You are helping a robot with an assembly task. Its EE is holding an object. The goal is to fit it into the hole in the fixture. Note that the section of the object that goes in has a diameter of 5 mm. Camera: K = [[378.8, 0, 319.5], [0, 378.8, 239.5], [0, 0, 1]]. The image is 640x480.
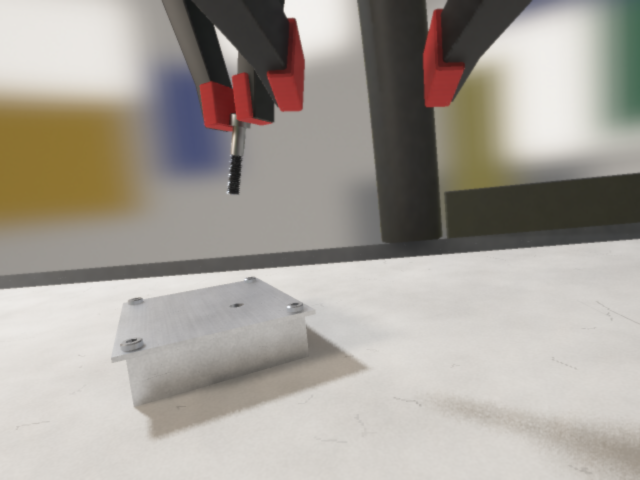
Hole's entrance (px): [236, 305]
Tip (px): [233, 194]
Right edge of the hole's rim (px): [243, 304]
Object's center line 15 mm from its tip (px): [237, 154]
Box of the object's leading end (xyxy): [226, 193, 239, 195]
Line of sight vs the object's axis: 82 degrees
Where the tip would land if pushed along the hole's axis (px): [247, 306]
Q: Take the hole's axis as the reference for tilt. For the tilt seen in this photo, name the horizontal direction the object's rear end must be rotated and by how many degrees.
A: Left, 12°
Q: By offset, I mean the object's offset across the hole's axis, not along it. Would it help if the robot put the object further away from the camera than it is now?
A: Yes
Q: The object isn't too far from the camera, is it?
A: No, it isn't.
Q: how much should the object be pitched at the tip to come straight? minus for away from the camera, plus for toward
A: +10°
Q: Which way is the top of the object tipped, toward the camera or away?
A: toward
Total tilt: 16 degrees
